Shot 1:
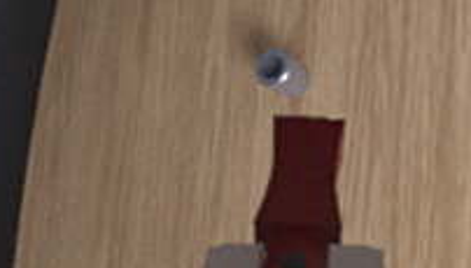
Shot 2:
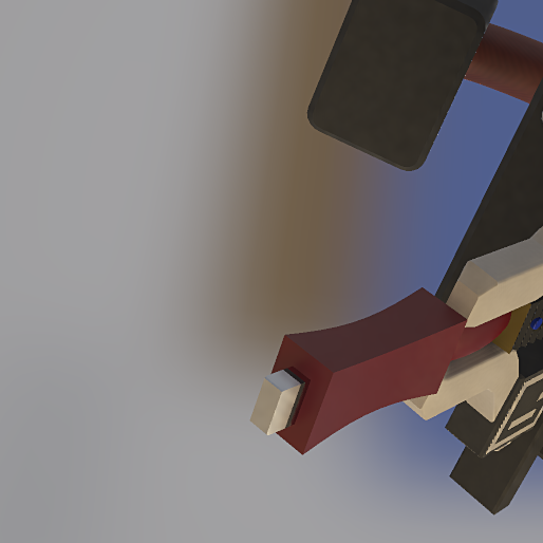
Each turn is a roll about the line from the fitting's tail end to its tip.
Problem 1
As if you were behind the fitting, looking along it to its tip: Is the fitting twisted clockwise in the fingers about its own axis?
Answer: Yes
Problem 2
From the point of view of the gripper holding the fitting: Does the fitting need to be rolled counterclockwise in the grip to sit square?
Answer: Yes
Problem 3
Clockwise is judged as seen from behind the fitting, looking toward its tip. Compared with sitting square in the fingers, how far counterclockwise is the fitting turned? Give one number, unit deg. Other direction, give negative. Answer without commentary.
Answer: -4.2
